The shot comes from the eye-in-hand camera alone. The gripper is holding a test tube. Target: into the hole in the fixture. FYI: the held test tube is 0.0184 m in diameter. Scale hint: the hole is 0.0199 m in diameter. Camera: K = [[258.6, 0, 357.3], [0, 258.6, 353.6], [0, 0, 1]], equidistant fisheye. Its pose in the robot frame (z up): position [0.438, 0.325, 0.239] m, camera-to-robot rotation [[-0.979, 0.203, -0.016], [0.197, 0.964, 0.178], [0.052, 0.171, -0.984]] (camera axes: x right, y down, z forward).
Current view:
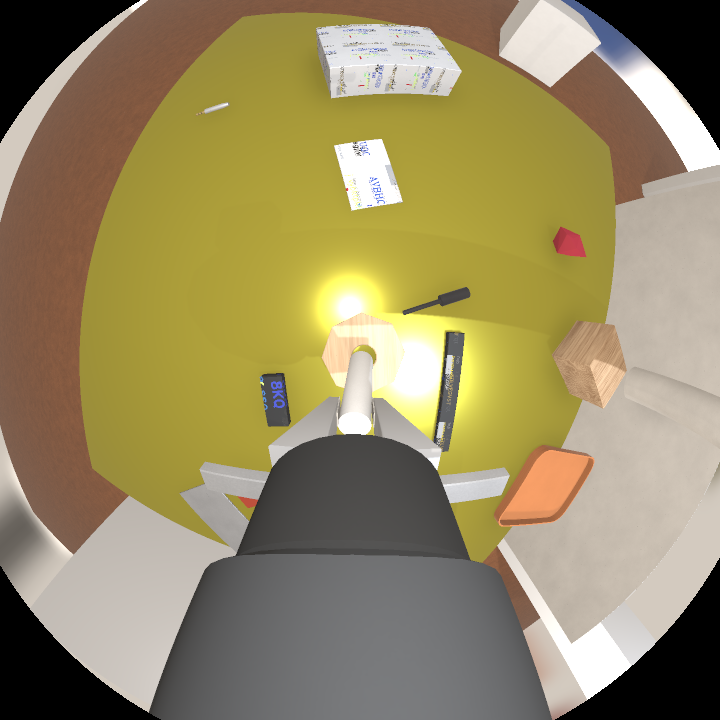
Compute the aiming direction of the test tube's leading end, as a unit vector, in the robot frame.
[-0.16, -0.25, -0.95]
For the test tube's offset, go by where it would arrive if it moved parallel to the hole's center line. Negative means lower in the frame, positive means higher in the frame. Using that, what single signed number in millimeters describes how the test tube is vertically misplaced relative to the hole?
-2 mm
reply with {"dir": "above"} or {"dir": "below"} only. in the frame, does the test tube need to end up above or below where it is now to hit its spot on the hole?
{"dir": "above"}
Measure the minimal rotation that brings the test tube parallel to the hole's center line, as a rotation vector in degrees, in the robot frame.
[14, -9, 0]
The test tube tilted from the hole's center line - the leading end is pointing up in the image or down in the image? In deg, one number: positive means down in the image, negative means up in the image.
-16
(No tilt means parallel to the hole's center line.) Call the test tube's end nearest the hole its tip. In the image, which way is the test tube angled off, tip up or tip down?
Tip up
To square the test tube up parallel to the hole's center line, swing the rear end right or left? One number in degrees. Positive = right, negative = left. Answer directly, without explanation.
6
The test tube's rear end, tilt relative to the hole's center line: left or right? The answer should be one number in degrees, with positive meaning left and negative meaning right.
6
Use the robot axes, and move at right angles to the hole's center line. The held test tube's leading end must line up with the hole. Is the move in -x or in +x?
-x
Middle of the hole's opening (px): [364, 357]
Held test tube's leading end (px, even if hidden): [361, 361]
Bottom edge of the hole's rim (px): [363, 369]
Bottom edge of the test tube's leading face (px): [361, 370]
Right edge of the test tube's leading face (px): [371, 361]
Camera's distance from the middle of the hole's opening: 20.9 cm
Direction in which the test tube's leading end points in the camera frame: [0.06, -0.44, 0.90]
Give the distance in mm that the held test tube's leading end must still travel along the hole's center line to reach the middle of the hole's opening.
Unclear when looking along the axis: about 0 to 13 mm. A look from the side would help.
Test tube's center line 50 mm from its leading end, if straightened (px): [366, 377]
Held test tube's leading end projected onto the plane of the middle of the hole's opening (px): [361, 360]
